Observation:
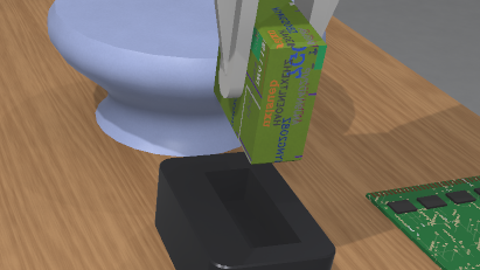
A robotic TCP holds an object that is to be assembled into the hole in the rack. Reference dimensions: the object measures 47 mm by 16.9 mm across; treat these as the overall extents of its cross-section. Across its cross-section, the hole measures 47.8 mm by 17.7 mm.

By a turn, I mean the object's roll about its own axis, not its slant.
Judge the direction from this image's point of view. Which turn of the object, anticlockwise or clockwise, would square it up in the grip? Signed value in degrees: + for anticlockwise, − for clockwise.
0
